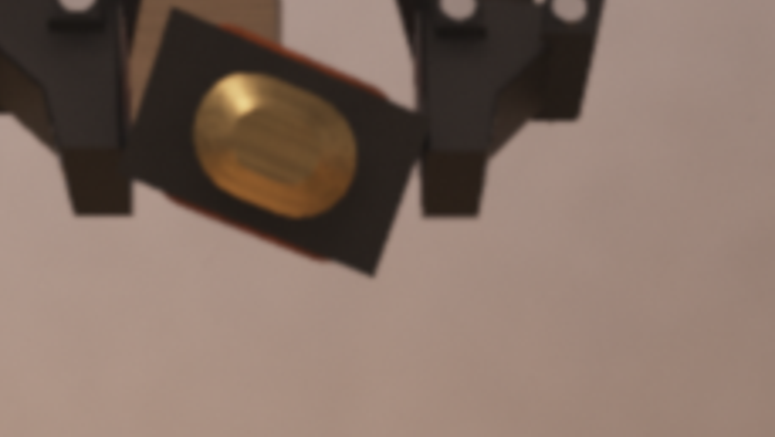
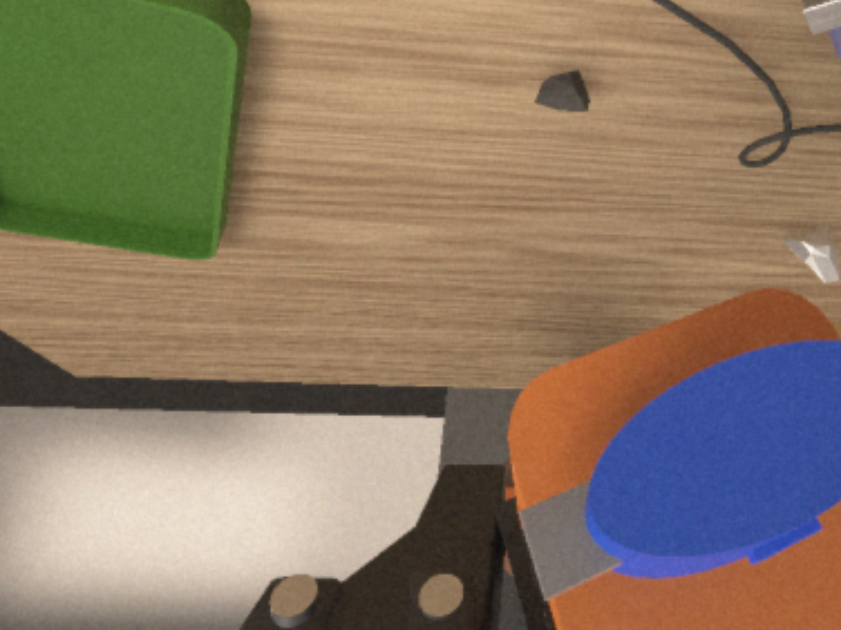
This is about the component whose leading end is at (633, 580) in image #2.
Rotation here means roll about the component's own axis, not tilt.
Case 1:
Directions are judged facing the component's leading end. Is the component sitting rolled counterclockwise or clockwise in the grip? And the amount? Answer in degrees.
clockwise, 21.9 deg
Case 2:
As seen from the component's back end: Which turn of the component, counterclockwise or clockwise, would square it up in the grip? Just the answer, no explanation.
clockwise
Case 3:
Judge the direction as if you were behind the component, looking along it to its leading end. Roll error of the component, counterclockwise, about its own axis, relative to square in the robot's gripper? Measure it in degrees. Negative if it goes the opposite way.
21.9
